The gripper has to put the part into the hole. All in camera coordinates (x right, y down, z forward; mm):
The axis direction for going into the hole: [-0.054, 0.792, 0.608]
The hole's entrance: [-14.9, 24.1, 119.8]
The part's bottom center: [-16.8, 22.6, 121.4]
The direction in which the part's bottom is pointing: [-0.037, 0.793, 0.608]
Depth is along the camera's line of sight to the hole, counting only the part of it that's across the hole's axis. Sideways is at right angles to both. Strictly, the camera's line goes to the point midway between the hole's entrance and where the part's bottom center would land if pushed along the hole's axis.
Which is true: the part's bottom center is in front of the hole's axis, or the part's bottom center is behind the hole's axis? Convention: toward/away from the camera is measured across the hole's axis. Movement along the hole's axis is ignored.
Behind
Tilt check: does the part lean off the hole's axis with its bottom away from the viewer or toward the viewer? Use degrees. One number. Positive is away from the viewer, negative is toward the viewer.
-0.2
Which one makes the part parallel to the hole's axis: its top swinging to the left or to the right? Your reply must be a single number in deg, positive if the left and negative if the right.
-1.0
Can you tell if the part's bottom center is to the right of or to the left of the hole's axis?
Left
